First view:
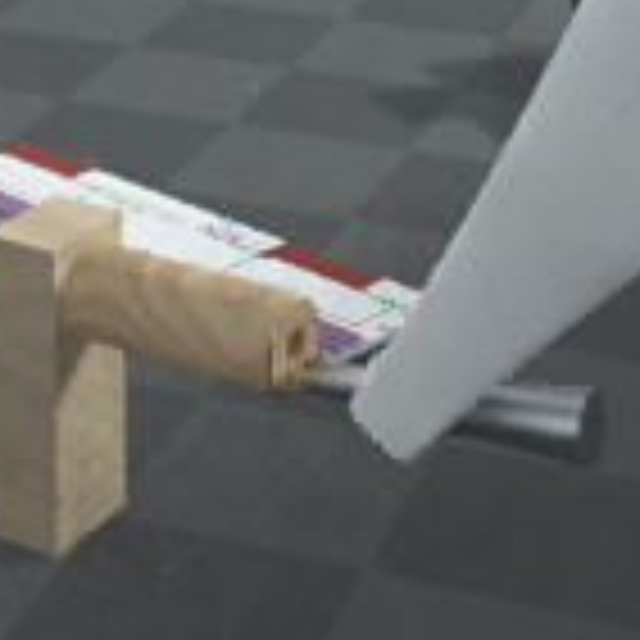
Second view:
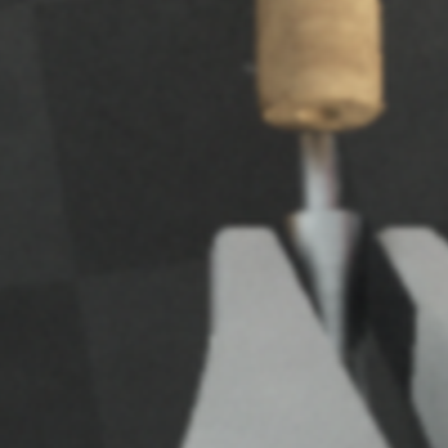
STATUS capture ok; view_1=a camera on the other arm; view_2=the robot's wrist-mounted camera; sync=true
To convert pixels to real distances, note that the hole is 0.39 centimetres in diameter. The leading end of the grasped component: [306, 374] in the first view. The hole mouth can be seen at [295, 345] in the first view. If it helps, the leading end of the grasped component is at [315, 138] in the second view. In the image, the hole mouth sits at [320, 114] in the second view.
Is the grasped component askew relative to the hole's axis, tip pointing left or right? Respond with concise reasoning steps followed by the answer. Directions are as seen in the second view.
Tip at [315, 138]
10 mm back along its center line: [323, 245]
If it were straight, that would be at [318, 248]
The difference has a component of 4.5 px right
At about 11.67 px/mm, that's 4.5 / 11.67 = 0.4 mm
Its back end leans asin(0.4 / 10) = 2° that way, so its tip points left
Answer: Left
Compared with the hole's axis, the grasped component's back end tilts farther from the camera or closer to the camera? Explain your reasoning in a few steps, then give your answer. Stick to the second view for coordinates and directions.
If it were straight, the grasped component would be seen about 73° from end-on
It's seen about 69° from end-on
Its back end leans 73 - 69 = 4° closer to the camera, so its tip points farther from the camera
Answer: Closer
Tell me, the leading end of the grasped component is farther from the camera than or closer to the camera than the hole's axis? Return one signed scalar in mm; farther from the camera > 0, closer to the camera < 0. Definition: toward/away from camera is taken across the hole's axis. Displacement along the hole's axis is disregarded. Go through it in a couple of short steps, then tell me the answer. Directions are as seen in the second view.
The second view: tip at [315, 138], hole at [320, 114]
The first view: tip at [306, 374], hole at [295, 345]
Let g be the gap along the axis, d the offset away from the second view's camera, and s the offset to the right in the second view
s ≈ -0.5 mm
In the second view it looks 2.1 mm out along the axis: 0.95 g + 0.3 d = 2.1
In the first view it looks 2.5 mm across the axis (down is positive): 0.78 d - 0.63 s = 2.5
Solving: g = 1.3 mm, d = 2.8 mm
Answer: 2.8
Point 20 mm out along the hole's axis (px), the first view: [476, 396]
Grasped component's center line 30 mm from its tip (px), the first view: [587, 427]
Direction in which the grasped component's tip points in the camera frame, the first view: [-0.84, -0.04, 0.53]
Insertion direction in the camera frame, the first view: [-0.83, -0.12, 0.54]
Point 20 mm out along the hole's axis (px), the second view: [327, 341]
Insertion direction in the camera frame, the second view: [0.03, -0.95, 0.32]
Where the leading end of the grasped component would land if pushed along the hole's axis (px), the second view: [315, 124]
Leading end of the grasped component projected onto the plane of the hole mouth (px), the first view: [295, 371]
